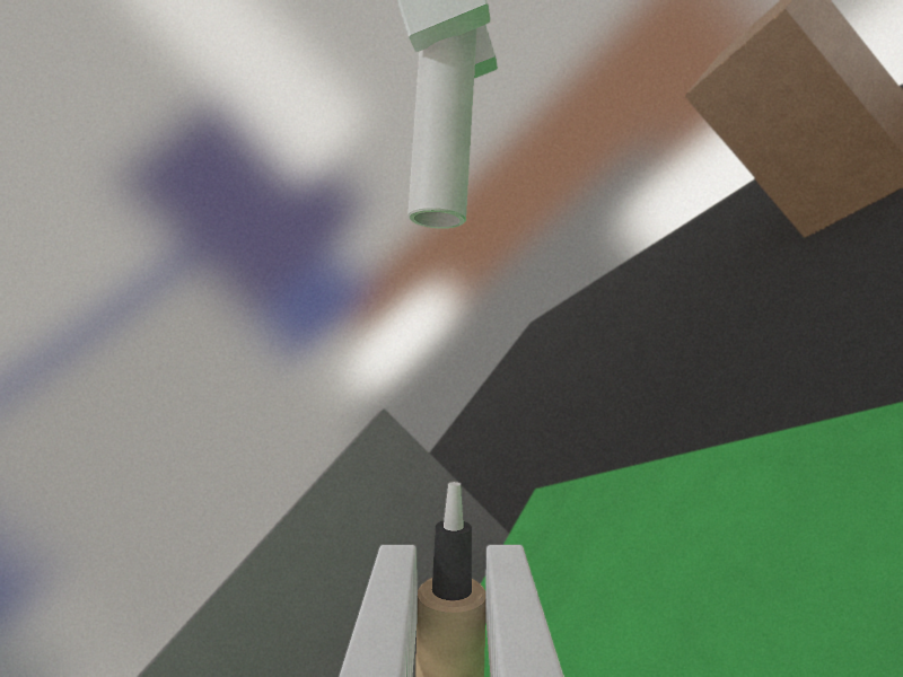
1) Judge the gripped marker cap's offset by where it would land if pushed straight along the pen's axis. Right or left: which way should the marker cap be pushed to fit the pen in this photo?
It should be pushed to the right.

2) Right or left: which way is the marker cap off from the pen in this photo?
It's off to the left.

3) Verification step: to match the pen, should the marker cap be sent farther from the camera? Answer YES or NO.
NO

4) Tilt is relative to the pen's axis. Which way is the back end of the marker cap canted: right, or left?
It's canted right.

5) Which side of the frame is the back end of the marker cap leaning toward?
Right

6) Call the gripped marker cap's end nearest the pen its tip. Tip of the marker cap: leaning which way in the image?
Left

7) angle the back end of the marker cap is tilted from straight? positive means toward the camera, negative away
-9°

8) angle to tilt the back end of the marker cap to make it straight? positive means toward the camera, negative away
+9°

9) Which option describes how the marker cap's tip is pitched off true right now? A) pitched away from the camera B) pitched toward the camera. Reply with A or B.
B
